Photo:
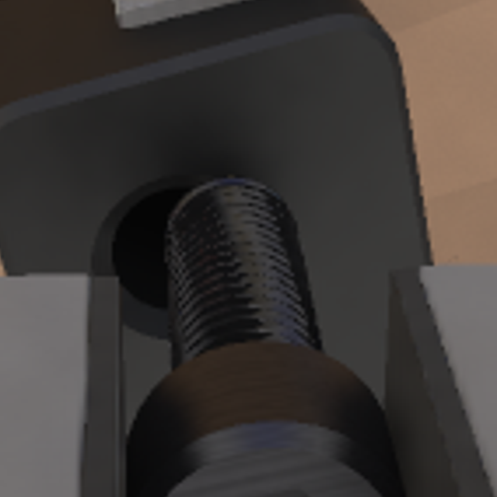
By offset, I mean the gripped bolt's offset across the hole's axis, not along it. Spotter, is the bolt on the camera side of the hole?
Yes
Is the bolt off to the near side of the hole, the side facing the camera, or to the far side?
near
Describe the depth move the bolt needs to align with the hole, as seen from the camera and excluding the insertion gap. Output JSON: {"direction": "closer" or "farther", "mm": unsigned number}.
{"direction": "farther", "mm": 1.6}
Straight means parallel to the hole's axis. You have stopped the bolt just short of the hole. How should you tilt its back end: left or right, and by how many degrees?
Right, 6.8°
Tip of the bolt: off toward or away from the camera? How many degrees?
Away, 2.9°
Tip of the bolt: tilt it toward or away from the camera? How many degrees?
Toward, 2.9°
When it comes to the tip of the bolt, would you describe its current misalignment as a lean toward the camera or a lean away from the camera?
Away
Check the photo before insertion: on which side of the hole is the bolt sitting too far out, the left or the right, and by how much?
The right, 4.1 mm
